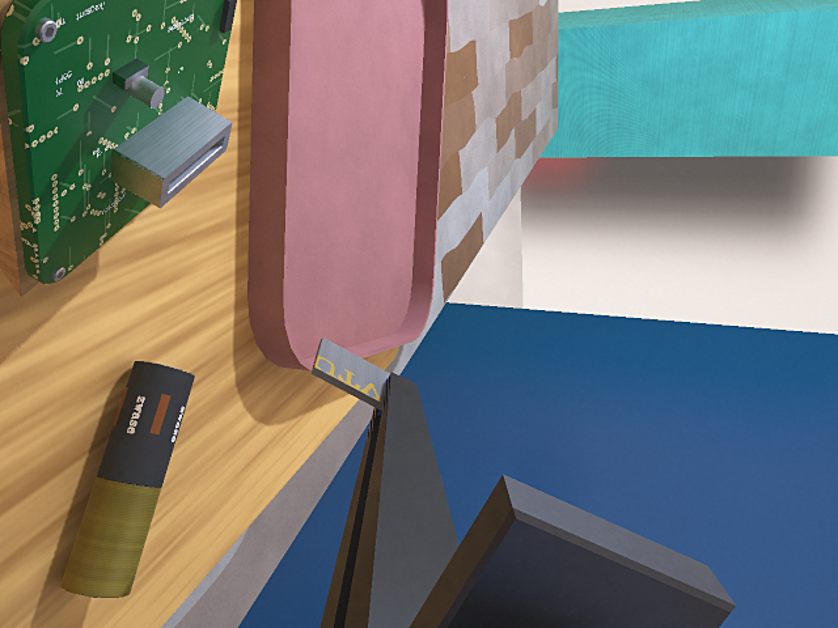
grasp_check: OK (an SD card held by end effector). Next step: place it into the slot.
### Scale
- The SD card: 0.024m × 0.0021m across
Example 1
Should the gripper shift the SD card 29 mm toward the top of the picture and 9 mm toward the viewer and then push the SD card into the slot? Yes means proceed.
No. Tilt the SD card's rear end 7° toward the viewer, pivoting on its leading end. Roll it 33° anticlockwise, as seen from its rear end. Then make that move, and slide it straight in.
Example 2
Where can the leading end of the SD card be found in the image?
[317, 354]
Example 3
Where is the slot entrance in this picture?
[197, 163]
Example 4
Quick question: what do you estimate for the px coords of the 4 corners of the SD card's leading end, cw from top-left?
[322, 337], [314, 367], [310, 373], [319, 342]
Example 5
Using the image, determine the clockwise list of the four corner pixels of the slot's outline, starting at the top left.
[170, 182], [224, 136], [222, 146], [169, 192]
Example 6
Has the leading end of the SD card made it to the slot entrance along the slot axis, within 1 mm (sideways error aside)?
no
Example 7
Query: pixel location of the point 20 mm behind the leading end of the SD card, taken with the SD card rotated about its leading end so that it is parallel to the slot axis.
[377, 388]
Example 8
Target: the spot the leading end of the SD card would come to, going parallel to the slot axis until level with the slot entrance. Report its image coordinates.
[152, 261]
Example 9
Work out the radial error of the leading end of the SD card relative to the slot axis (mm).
31 mm
